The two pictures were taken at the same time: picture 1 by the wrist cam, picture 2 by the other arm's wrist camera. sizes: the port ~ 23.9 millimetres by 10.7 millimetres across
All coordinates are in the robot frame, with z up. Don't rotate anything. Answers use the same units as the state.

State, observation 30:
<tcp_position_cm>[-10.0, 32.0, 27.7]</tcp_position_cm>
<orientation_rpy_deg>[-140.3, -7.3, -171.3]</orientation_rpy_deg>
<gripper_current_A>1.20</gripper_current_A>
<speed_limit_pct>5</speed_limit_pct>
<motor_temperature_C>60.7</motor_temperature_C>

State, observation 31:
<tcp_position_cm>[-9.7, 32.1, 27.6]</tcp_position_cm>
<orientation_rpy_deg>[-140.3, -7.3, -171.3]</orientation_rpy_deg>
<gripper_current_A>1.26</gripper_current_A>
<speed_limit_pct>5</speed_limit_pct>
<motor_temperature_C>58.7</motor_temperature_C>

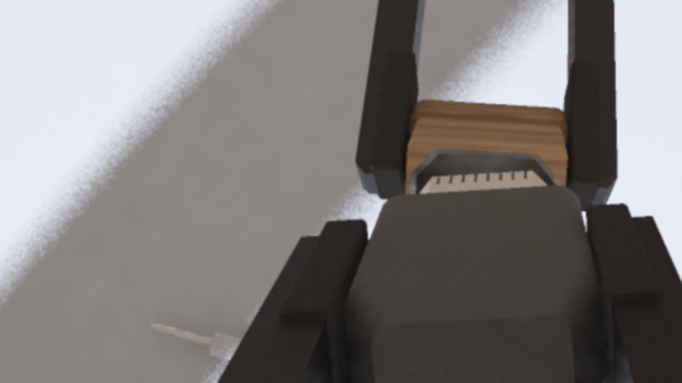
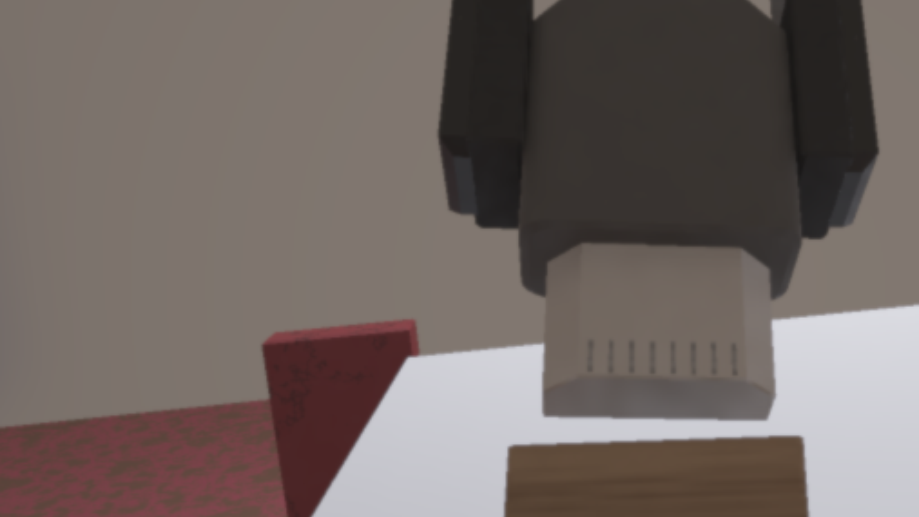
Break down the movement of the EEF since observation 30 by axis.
[0.3, 0.1, -0.1]
